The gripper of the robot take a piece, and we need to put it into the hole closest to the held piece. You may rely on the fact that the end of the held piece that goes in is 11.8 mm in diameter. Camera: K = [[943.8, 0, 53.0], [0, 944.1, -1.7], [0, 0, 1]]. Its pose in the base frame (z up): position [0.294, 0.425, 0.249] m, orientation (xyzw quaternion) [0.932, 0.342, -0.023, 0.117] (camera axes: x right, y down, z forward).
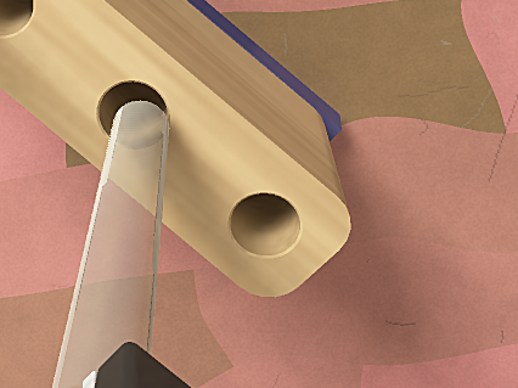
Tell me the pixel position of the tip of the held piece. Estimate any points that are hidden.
[141, 125]
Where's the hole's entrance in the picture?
[132, 115]
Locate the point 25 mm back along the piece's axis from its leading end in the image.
[133, 177]
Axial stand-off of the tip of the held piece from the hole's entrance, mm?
1 mm
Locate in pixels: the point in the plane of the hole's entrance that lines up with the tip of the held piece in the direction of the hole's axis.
[141, 122]
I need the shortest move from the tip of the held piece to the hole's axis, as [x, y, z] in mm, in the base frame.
[-2.5, 0.1, 0.0]
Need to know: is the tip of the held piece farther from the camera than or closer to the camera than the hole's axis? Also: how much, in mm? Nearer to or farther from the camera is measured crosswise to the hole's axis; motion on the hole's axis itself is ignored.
1 mm farther
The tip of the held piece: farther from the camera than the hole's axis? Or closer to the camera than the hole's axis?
Farther
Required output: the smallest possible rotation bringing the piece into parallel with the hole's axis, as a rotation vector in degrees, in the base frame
[1, -1, 0]
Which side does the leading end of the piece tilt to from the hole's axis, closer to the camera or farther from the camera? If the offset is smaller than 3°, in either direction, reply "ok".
ok
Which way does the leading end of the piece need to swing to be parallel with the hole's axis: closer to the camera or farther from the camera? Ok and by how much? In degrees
0°
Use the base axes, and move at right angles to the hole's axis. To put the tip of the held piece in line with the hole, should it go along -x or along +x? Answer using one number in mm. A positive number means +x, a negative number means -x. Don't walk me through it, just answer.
-2
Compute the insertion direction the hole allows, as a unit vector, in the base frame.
[0.00, 0.07, -1.00]
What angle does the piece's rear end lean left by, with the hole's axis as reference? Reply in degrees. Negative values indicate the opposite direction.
-1
